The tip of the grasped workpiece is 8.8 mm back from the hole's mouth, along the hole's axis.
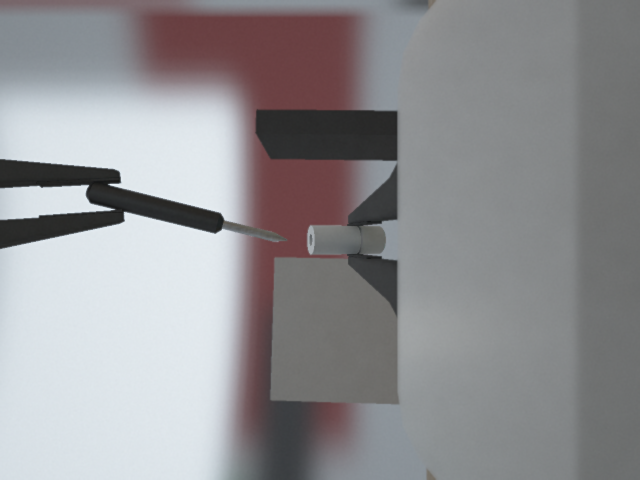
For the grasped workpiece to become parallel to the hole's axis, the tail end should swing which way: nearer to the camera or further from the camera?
nearer
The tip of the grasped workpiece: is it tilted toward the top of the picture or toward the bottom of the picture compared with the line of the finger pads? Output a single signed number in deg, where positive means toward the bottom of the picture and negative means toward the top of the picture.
20
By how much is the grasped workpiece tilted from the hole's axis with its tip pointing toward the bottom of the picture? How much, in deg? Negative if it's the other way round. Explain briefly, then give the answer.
Tip at (287, 240)
50 mm back along its center line: (160, 209)
If it were straight, that would be at (154, 240)
The difference has a component of 31.6 px toward the top of the picture
At about 2.66 px/mm, that's 31.6 / 2.66 = 11.9 mm
Its tail end leans asin(11.9 / 50) = 14° that way, so its tip points toward the bottom of the picture
So: 14
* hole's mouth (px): (310, 239)
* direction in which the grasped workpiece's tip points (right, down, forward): [0.96, 0.24, 0.15]
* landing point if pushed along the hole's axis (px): (308, 240)
